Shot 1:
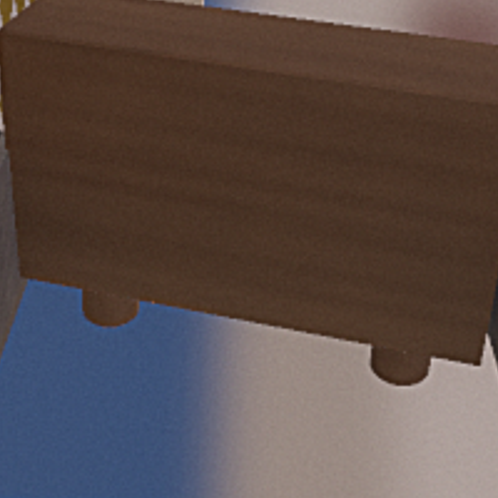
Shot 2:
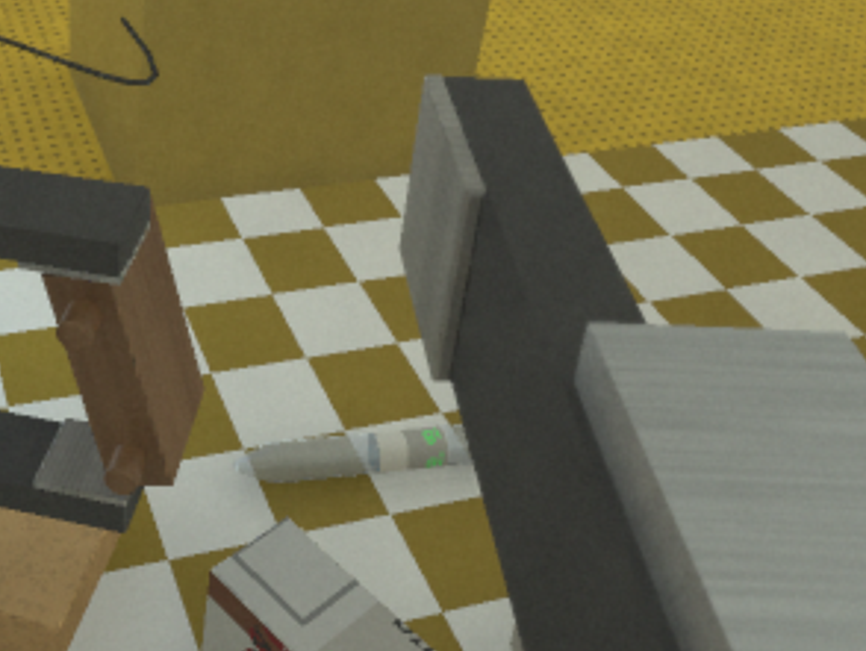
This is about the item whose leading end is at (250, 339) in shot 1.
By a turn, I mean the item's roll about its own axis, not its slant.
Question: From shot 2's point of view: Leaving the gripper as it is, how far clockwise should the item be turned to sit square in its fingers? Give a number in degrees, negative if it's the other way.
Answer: 13.6
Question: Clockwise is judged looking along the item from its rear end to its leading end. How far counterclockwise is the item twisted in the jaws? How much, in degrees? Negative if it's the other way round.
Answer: -13.6
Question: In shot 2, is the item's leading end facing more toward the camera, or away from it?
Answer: toward
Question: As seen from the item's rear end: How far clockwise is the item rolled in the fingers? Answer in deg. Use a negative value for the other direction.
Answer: 13.6
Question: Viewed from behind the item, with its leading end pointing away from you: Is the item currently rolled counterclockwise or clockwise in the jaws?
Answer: clockwise
